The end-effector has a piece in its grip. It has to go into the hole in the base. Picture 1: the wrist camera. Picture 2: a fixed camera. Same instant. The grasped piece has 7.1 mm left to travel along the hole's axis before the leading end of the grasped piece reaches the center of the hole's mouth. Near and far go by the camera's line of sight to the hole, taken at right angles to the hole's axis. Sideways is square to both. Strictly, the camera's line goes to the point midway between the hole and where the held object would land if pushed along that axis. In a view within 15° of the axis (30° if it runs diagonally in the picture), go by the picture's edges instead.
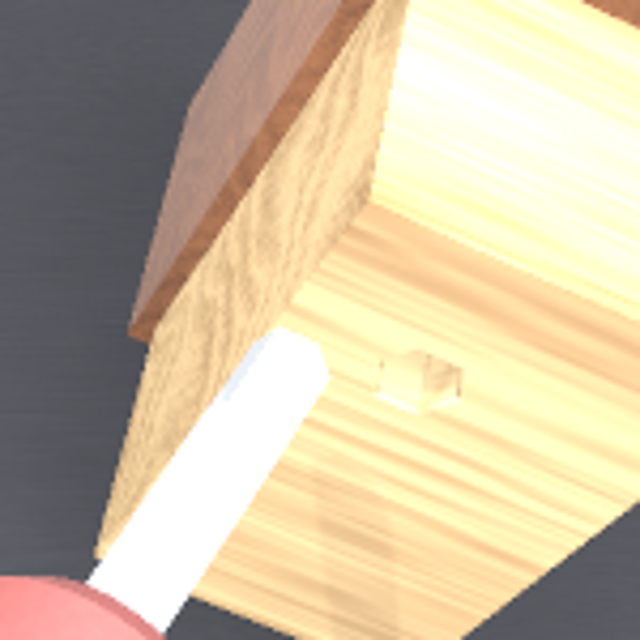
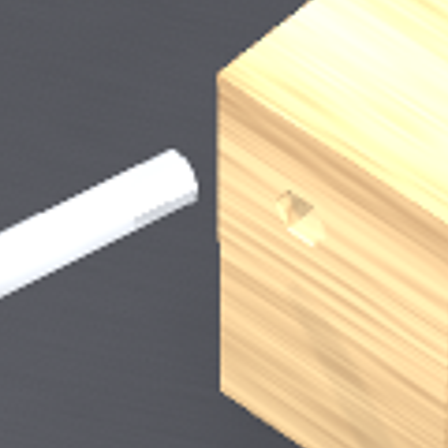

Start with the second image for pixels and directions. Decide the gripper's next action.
Tilt the piece's tail end 12 degrees down in the image and 12 degrees closer to the camera, pivoting on its tip. Twist it 16 degrees clockwise, as seen from its tail end. Shift the piece 13.9 mm down in the image and 3.5 mm closer to the camera. Then guide it straight in.
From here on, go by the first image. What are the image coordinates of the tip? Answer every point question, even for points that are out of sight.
[294, 357]
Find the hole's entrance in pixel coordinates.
[417, 382]
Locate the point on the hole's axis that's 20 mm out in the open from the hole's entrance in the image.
[385, 560]
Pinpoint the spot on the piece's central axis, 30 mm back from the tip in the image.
[126, 606]
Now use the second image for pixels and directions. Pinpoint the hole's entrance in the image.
[300, 218]
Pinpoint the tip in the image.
[186, 173]
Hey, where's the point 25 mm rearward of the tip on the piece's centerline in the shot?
[19, 256]
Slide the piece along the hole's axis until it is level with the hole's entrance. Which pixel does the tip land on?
[223, 144]
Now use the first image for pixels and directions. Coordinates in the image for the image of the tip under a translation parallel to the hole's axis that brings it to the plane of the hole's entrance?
[307, 295]
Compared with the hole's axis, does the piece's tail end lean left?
Yes
